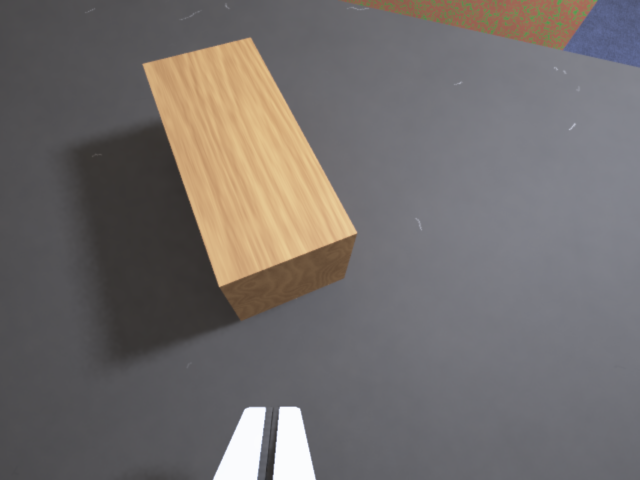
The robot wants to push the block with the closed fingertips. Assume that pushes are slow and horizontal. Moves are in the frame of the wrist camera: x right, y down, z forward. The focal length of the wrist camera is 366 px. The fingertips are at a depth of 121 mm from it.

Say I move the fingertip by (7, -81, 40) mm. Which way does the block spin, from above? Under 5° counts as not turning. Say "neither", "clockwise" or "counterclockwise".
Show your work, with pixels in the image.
The push goes from (273, 412) to (299, 184).
In the image, it goes mostly up.
The center of mass is at (246, 174). Projected to the push's height, it's at (240, 148).
The push's line passes right of the center of mass.
Pushing up, right of the center of mass, turns it counterclockwise.
Answer: counterclockwise

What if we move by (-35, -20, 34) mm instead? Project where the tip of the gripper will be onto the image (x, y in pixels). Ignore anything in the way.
(201, 326)

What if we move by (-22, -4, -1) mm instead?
(205, 400)

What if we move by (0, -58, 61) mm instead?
(288, 237)

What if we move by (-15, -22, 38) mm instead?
(248, 319)

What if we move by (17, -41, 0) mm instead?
(325, 288)

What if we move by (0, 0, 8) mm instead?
(275, 401)

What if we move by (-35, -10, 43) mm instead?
(207, 344)

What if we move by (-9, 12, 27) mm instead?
(258, 411)
